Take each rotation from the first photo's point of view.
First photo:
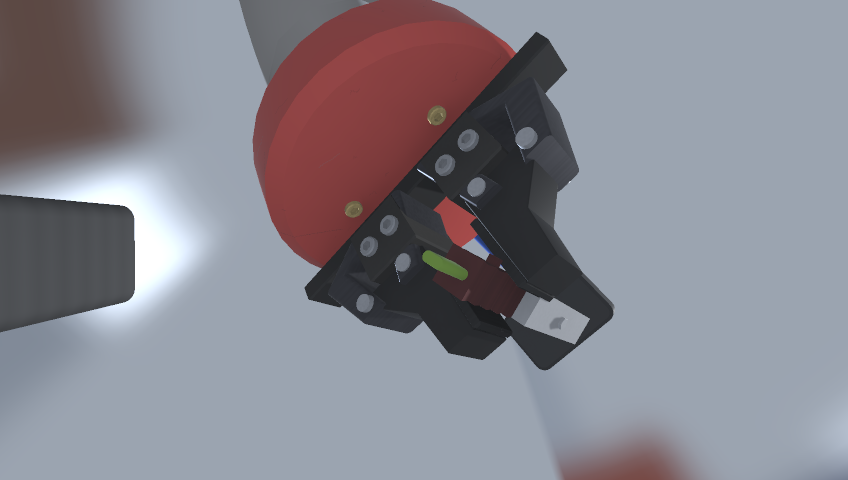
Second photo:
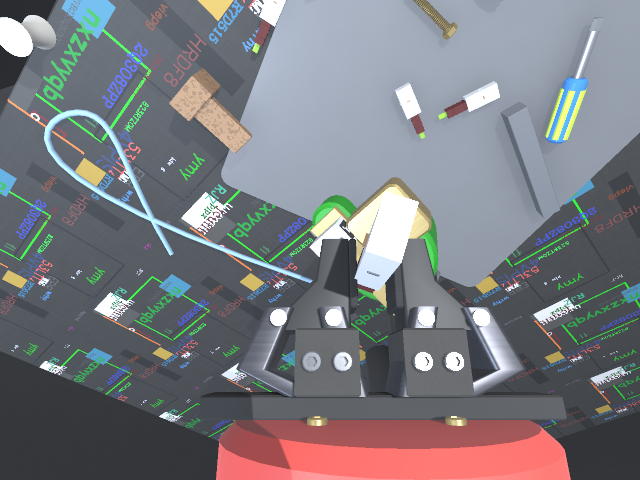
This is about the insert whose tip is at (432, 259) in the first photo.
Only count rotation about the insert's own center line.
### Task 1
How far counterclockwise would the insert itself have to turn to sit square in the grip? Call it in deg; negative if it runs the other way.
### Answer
-19.5
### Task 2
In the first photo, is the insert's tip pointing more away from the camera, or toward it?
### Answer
toward
